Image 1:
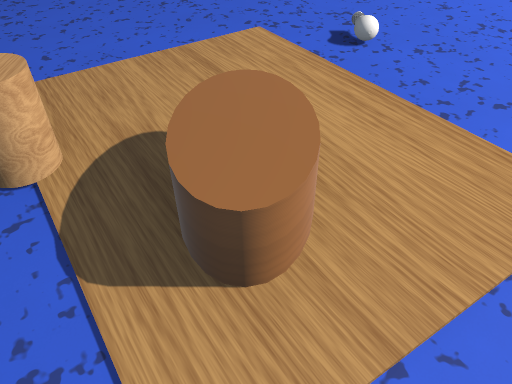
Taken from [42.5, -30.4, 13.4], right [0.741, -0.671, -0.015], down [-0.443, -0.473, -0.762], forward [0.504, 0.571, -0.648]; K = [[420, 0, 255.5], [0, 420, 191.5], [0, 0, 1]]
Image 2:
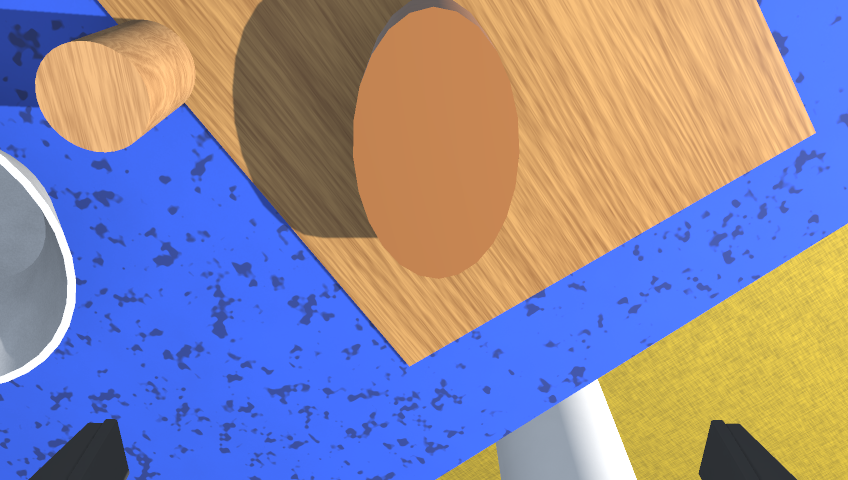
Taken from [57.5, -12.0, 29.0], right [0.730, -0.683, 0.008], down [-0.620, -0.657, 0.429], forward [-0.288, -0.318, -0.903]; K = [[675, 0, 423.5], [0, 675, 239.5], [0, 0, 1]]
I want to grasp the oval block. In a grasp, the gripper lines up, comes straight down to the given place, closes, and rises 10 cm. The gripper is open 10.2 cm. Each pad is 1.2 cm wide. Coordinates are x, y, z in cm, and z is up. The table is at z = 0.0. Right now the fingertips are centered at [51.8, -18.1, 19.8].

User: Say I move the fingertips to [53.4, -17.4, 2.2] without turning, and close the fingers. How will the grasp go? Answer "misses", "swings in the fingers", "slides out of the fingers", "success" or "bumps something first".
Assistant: success
